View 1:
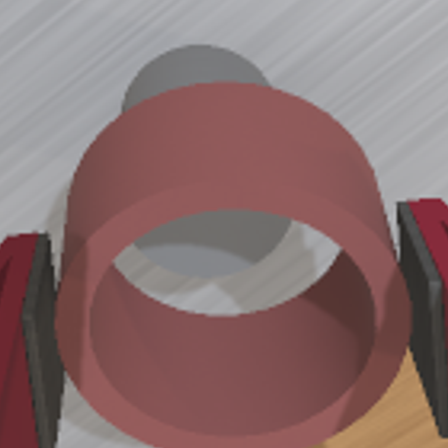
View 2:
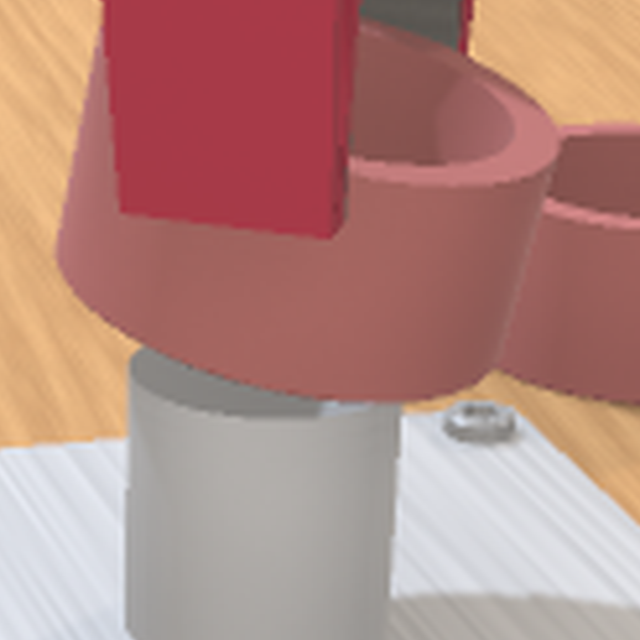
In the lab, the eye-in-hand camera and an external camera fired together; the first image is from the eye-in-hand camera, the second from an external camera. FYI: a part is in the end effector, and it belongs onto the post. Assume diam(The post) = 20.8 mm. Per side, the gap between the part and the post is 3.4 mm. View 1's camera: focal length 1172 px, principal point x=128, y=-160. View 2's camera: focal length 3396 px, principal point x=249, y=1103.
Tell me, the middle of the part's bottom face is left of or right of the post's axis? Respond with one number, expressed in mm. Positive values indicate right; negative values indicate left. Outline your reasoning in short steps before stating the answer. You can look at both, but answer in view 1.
Leading end at x=223, y=215, post at x=205, y=193
Gap along the axis ≈ 4.9 mm
Pushed straight on, it lands at x=220, y=194
Its miss has a component of 15.2 px right
Scale that way ≈ 8.8 px/mm
Offset = 15.2 / 8.8 = 1.7 mm
Answer: +1.7
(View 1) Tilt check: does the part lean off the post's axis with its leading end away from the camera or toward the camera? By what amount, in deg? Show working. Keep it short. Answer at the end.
Leading end at x=223, y=215
10 mm back along its center line: x=228, y=279
If it were straight, that would be at x=228, y=262
The difference has a component of 17.5 px away from the camera
At about 9.14 px/mm, that's 17.5 / 9.14 = 1.9 mm
Its tail end leans asin(1.9 / 10) = 11° that way, so its leading end points toward the camera
Answer: toward, 11 deg
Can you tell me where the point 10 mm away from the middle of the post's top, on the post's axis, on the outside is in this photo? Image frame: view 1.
x=208, y=237
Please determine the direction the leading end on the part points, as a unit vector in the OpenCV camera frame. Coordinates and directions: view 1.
[0.02, -0.35, 0.94]
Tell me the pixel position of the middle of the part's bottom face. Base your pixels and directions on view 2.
x=279, y=299
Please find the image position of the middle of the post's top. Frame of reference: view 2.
x=266, y=369
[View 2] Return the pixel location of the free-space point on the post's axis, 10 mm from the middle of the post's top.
x=272, y=239
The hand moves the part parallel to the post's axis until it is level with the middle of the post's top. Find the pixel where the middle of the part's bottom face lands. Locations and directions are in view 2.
x=276, y=362
